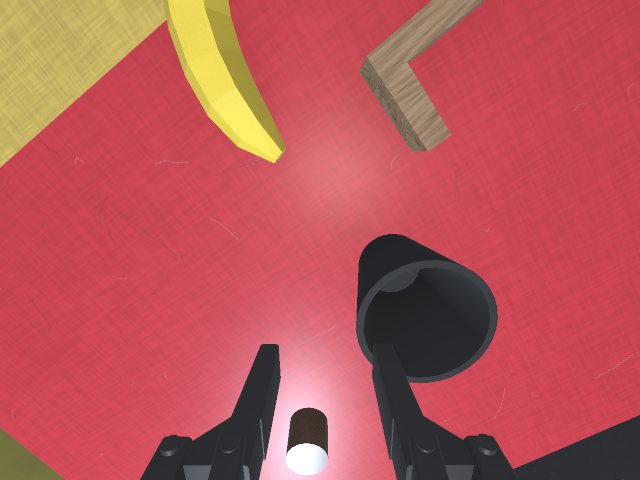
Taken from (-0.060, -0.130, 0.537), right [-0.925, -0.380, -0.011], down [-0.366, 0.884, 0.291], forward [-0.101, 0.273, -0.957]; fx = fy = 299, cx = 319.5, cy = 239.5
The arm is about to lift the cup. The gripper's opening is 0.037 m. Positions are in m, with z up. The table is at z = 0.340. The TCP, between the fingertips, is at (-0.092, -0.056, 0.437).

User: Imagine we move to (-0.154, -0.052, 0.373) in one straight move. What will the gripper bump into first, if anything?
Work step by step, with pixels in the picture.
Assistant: Path of the gripper's tip: (326, 360) to (414, 328)
Height above the table: 0.097 m to 0.033 m
After 0.049 m, a finger hits the cup at (431, 351).
Answer: The cup
